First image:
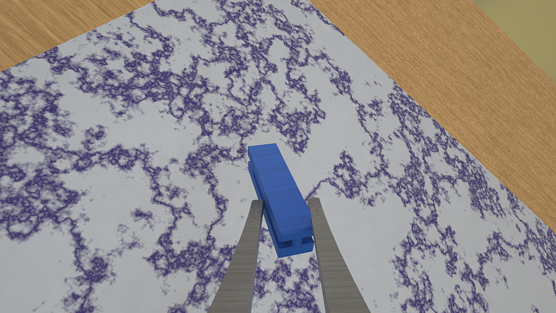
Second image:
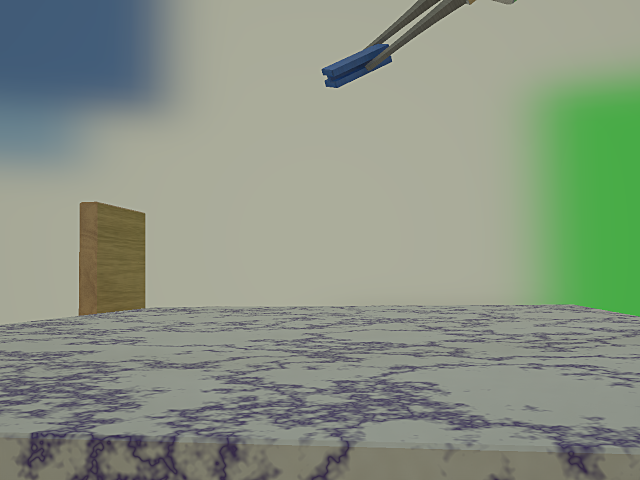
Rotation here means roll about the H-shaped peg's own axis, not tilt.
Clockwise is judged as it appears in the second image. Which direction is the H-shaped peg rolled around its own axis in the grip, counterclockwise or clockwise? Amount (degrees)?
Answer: Counterclockwise, 5.8°

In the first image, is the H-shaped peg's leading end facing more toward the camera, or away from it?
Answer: Away
